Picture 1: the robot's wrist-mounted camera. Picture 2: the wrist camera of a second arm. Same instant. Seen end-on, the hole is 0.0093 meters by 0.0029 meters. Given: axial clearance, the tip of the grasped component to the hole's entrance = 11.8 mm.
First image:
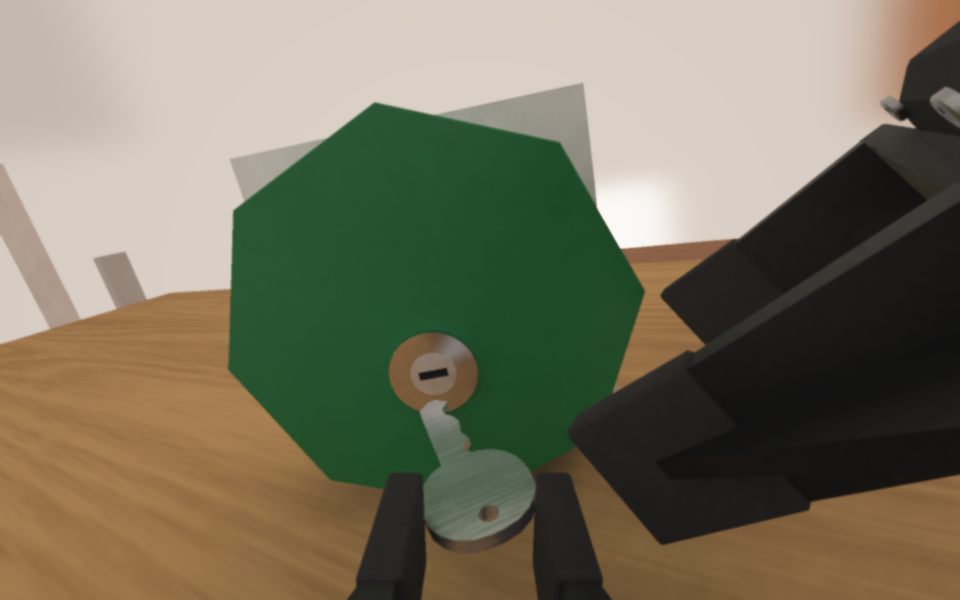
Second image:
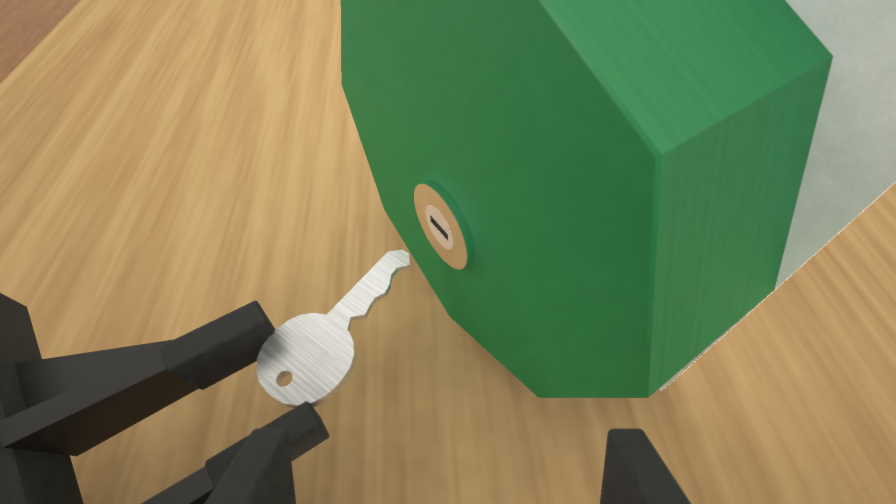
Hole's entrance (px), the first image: (433, 374)
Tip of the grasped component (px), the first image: (432, 404)
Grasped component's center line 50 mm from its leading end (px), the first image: (496, 532)
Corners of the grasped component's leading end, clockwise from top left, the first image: (427, 403), (435, 400), (437, 406), (429, 409)
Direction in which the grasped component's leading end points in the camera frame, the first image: [-0.34, -0.25, 0.91]
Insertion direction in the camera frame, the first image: [-0.01, -0.29, 0.96]
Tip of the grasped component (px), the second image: (406, 253)
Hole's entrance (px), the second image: (439, 227)
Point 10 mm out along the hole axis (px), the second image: (410, 242)
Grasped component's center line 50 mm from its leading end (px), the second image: (276, 391)
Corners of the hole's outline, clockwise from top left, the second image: (430, 214), (448, 234), (447, 240), (430, 221)
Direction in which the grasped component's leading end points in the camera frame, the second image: [0.59, -0.67, 0.46]
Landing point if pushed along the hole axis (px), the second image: (439, 236)
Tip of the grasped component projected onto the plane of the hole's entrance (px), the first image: (436, 385)
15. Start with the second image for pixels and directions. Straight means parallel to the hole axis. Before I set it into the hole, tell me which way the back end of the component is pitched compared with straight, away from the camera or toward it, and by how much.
Toward the camera by 9.3°
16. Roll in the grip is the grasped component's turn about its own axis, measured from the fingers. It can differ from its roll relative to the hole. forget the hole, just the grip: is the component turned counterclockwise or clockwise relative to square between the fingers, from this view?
counterclockwise
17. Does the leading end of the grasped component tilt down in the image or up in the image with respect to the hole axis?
Up
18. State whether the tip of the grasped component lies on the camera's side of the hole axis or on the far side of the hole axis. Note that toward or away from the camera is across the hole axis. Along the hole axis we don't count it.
Far side
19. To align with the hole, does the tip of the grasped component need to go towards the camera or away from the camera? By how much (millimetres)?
Towards, 3.3 mm
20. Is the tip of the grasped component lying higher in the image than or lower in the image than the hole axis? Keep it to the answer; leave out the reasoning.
Lower
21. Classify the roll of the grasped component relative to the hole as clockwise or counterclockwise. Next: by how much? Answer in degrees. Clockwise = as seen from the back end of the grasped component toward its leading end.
Counterclockwise, 0.1 degrees
